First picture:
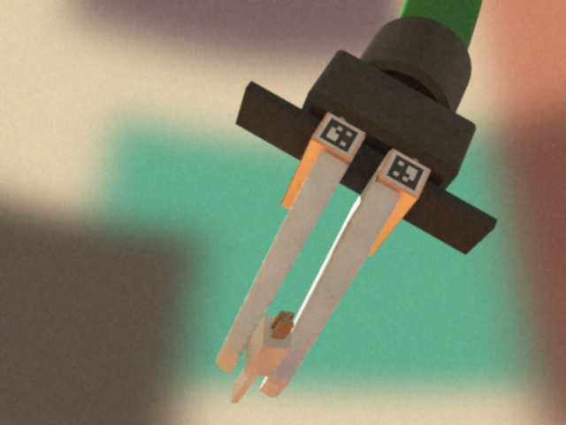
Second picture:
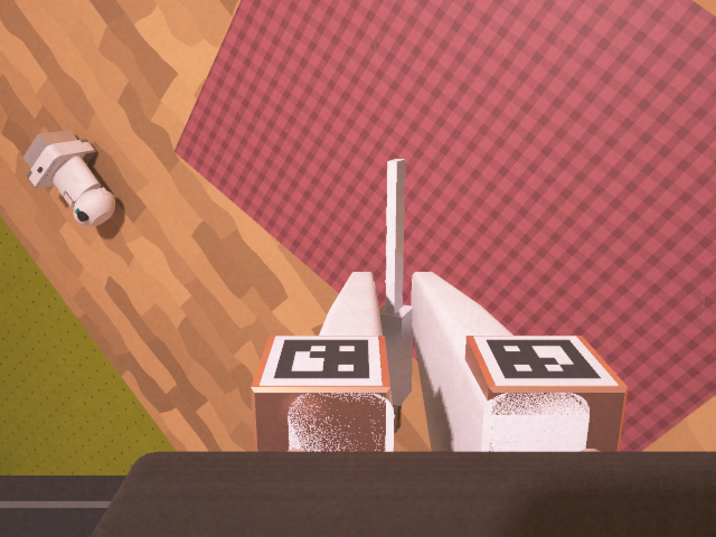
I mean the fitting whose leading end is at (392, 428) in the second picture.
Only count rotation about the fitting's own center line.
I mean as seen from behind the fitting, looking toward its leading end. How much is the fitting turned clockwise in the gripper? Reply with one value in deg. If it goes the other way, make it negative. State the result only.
25
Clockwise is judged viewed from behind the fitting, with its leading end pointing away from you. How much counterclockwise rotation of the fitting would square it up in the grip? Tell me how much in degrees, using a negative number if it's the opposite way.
25
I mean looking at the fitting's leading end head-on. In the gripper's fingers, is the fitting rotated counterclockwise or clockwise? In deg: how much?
counterclockwise, 25°
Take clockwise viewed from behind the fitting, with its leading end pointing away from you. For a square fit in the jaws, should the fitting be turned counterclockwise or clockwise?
counterclockwise
